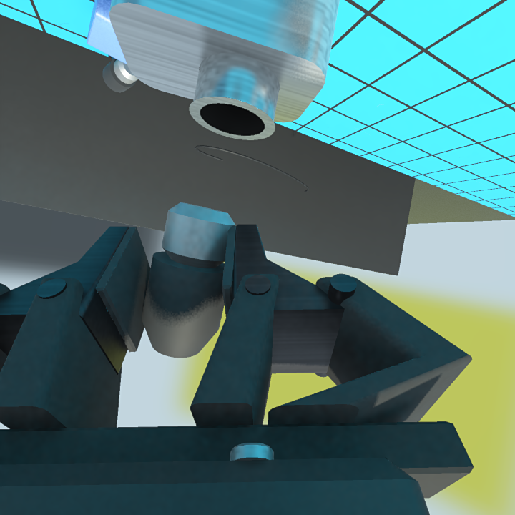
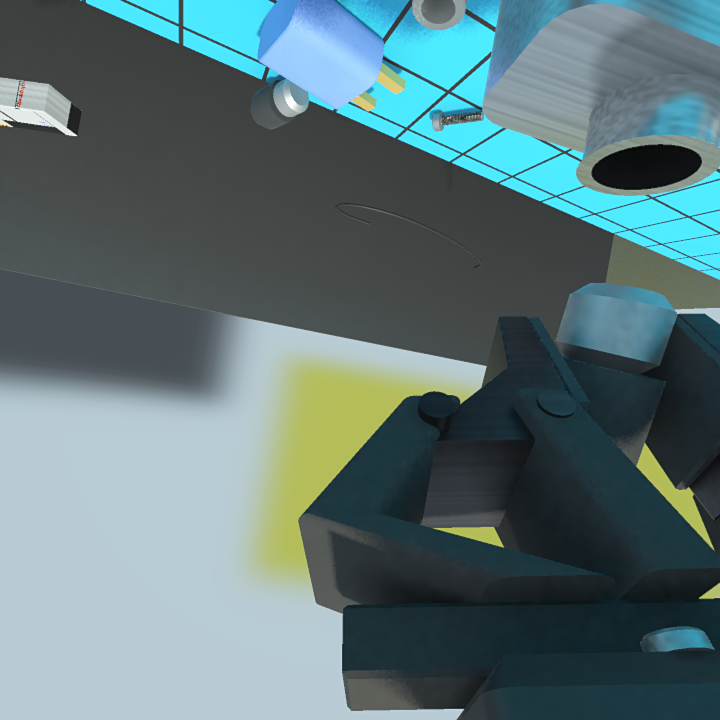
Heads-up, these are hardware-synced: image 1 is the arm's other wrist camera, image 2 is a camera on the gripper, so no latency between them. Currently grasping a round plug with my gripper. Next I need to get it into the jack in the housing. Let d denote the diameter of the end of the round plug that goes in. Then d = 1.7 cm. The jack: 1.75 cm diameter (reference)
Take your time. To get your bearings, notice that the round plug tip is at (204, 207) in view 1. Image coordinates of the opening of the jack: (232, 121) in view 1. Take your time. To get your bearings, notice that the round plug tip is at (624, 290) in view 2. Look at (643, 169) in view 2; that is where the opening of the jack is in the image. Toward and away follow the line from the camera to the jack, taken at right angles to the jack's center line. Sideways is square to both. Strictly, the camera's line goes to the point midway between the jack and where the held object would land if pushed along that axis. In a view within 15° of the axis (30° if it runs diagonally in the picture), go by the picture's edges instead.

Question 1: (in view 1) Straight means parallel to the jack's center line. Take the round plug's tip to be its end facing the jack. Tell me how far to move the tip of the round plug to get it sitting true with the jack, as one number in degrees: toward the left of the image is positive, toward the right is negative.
2°
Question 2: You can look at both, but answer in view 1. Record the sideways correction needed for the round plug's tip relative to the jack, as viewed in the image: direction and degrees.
Left, 2°
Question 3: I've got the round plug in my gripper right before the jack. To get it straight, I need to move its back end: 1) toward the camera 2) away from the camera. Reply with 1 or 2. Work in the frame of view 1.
1
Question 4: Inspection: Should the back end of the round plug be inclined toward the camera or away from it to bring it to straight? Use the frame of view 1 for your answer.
The back end should be inclined 9° toward the camera.
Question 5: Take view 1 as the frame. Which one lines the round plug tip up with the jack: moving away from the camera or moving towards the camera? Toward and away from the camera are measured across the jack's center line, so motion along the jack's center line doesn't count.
away
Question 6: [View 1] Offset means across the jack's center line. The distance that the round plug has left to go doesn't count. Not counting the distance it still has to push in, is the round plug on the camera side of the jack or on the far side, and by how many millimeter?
On the camera side, 4.3 mm.
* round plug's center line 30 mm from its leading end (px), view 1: (182, 319)
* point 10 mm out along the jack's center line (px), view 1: (226, 157)
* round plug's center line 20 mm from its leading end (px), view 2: (590, 396)
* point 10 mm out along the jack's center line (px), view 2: (633, 220)
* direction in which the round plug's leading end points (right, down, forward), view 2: [0.23, -0.96, -0.15]
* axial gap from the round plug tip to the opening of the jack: 24.7 mm
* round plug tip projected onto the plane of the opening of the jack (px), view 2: (649, 154)
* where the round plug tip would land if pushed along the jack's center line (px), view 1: (222, 110)
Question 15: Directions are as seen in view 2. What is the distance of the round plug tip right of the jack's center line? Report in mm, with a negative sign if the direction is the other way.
0.5
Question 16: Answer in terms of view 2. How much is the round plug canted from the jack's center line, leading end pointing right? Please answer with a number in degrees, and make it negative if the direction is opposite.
7
